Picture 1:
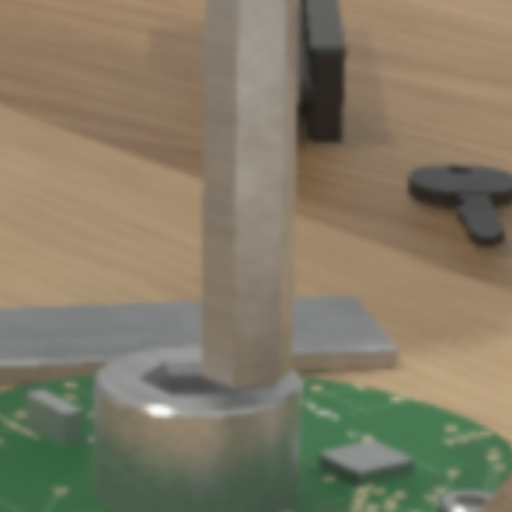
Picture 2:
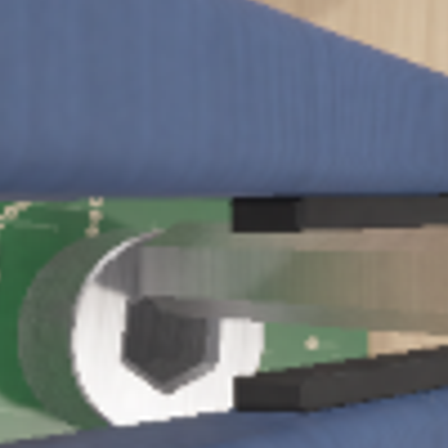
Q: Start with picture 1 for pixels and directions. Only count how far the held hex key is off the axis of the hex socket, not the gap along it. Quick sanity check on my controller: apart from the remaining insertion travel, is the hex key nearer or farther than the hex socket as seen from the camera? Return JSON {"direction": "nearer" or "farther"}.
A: {"direction": "nearer"}
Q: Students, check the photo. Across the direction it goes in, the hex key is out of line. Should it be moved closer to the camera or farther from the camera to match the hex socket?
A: Farther
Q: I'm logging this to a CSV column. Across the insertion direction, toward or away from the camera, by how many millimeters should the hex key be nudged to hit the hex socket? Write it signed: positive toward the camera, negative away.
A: -5
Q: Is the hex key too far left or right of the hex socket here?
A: right
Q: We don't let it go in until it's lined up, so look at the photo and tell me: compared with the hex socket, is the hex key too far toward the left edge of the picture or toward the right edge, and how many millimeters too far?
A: Toward the right edge, 5 mm
